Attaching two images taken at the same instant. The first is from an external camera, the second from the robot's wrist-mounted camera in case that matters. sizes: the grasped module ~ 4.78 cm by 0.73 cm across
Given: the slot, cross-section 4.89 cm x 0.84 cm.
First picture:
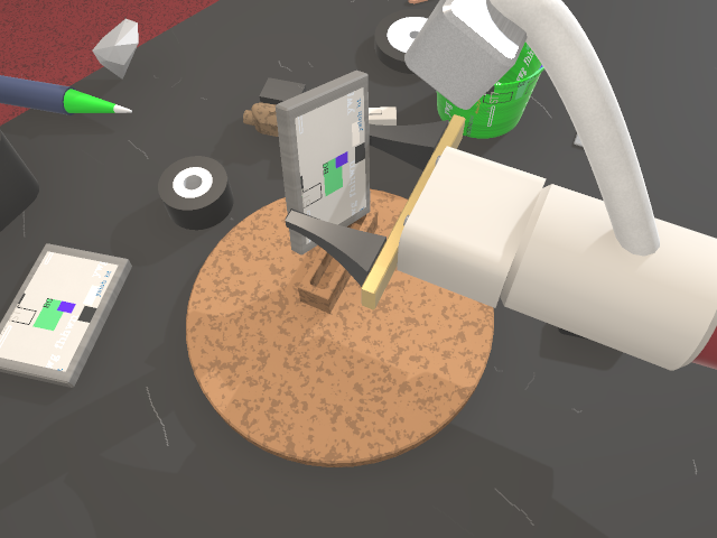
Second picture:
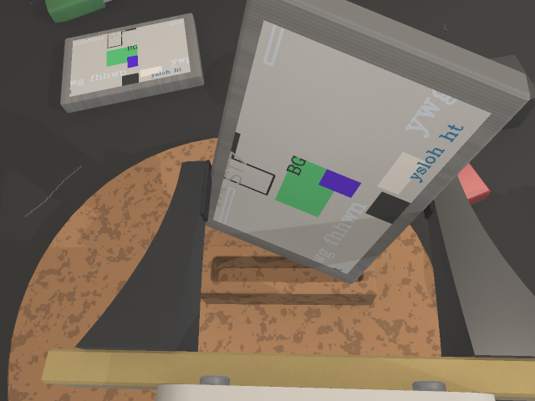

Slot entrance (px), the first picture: x=339, y=247
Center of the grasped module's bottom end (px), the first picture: x=332, y=230
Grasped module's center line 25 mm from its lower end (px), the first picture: x=329, y=185
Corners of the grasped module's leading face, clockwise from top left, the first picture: x=292, y=250, x=360, y=208, x=369, y=212, x=301, y=255
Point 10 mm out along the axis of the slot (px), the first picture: x=338, y=236
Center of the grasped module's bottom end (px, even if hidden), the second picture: x=279, y=245
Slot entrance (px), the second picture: x=285, y=268
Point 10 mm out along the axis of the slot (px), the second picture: x=283, y=257
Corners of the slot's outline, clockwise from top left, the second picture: x=212, y=256, x=361, y=255, x=363, y=281, x=209, y=280
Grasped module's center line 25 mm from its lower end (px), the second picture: x=305, y=195
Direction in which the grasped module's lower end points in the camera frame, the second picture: [-0.24, 0.58, 0.78]
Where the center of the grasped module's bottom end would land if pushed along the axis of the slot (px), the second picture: x=282, y=261
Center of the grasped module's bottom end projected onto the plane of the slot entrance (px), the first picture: x=334, y=247

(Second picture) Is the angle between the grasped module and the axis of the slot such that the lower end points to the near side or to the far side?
Near side

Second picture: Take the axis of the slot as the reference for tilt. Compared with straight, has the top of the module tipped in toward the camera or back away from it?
It has tipped 6 degrees back away from the camera.

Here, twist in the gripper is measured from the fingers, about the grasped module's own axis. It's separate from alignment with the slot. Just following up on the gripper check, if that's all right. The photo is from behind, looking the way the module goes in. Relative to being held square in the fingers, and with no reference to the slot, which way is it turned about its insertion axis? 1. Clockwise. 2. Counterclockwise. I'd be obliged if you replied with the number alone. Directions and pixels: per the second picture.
1

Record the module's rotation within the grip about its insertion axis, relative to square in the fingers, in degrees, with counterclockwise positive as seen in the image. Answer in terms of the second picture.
-15°

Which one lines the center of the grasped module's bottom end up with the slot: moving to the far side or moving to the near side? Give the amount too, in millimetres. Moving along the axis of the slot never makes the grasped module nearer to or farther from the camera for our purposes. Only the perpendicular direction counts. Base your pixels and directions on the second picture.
2.4 mm to the near side

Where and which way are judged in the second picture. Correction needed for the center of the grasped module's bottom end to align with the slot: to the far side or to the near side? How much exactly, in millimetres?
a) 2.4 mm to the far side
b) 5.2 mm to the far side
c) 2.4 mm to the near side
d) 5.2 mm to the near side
c

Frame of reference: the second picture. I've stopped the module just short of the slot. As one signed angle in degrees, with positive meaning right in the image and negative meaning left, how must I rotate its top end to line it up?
-20°

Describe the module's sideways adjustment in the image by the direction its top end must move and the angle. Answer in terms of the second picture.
Left, 20°

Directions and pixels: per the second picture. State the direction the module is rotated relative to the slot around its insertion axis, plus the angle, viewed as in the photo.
clockwise, 16°

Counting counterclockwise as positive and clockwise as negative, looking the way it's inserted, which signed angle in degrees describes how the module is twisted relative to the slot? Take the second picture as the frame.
-16°

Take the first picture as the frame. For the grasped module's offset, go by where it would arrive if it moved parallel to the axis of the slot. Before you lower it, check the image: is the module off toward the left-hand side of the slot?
Yes

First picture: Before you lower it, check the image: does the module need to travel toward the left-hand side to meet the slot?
No
